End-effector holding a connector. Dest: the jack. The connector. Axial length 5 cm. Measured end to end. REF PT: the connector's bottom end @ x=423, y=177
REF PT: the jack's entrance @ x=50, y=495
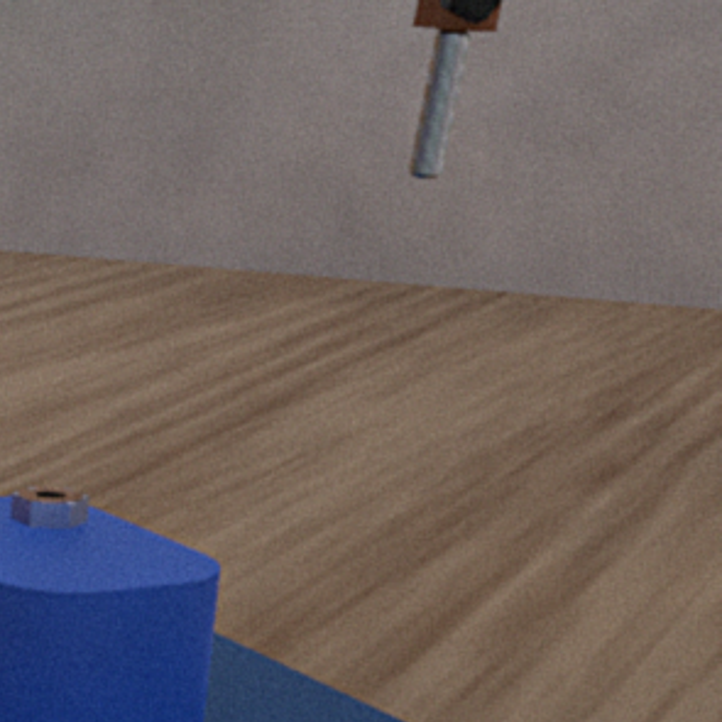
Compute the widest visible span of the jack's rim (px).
32 px

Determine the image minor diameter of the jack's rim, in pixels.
7 px

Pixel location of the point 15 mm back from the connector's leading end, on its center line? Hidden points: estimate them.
x=448, y=54

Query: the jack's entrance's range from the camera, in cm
29.8 cm

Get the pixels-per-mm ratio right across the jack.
7.4

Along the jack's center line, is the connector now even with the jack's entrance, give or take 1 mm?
no

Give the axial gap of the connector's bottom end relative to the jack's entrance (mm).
43.4 mm

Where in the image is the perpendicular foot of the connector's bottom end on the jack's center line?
x=77, y=172

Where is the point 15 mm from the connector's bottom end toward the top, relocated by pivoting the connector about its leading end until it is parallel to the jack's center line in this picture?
x=441, y=54

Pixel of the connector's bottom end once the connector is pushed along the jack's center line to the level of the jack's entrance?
x=377, y=508

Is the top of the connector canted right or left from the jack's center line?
right

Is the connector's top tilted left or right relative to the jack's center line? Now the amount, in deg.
right, 3°

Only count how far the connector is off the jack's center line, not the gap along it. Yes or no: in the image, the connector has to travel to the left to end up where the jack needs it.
Yes

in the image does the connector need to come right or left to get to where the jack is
left

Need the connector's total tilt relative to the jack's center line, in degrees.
3°
